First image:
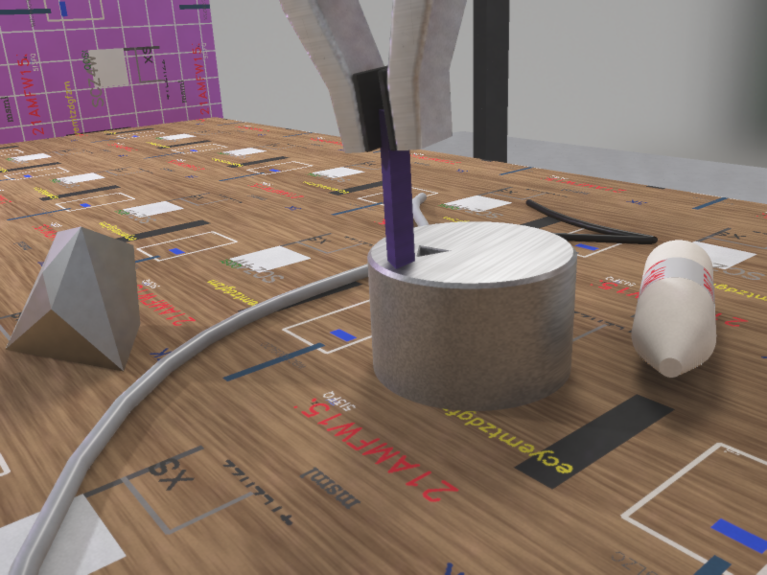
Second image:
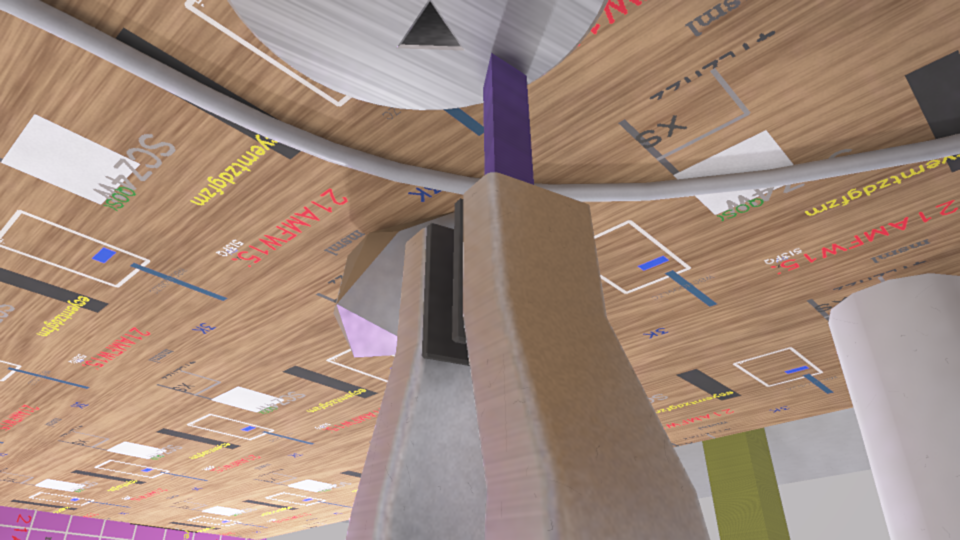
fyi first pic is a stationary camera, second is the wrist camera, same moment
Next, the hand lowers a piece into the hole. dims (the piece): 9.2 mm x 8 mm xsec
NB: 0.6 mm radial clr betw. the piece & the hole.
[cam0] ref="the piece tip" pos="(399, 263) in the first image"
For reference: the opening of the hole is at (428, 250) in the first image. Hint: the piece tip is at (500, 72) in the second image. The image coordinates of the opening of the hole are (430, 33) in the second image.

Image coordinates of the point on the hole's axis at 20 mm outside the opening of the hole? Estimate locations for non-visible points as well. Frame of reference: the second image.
(426, 112)
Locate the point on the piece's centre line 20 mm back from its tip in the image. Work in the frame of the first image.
(396, 202)
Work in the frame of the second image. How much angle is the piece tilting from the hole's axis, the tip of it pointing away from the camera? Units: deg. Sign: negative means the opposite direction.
-1
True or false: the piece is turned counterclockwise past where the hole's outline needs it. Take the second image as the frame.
True
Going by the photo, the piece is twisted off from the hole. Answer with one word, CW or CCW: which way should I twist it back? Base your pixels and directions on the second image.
CW
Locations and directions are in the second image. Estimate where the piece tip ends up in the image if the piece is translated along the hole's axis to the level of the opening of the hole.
(500, 71)
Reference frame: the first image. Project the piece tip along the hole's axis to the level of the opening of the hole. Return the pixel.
(399, 264)
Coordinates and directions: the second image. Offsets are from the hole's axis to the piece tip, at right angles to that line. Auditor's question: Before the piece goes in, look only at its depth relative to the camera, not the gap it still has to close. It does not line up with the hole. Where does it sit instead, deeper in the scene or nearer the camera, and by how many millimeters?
Deeper in the scene, 9 mm
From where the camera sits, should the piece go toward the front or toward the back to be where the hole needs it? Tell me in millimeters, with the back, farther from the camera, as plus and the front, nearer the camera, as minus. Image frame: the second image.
-9 mm
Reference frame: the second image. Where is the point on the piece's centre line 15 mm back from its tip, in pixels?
(502, 130)
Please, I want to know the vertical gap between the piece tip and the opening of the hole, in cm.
0.0
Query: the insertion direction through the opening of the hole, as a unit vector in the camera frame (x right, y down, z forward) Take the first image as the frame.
[0.04, 0.94, 0.35]
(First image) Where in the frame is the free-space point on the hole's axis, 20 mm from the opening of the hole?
(427, 192)
